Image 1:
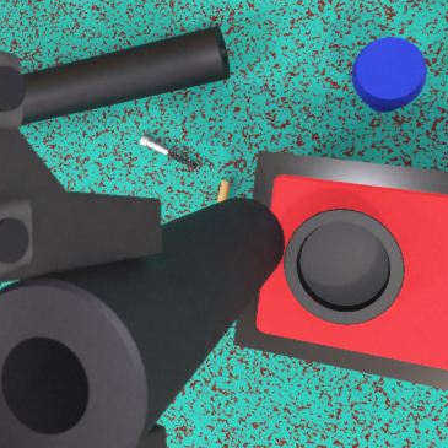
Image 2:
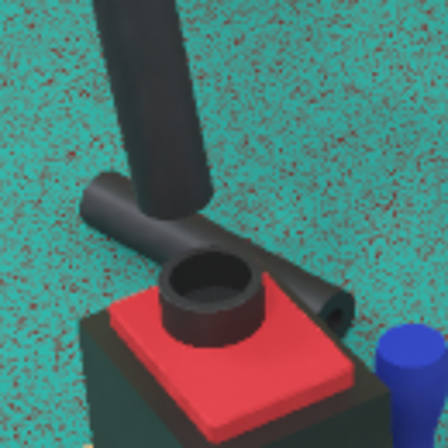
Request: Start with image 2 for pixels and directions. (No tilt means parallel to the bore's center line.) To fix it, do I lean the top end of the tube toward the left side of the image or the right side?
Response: Right side
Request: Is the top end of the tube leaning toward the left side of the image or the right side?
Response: Left side
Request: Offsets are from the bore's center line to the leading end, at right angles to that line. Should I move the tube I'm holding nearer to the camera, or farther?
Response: I should move it nearer.
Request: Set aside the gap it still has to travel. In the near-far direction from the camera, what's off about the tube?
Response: It's too far from the camera.
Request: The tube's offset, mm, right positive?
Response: -8.2 mm
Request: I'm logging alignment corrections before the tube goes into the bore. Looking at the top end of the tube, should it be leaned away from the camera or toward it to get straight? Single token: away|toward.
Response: away
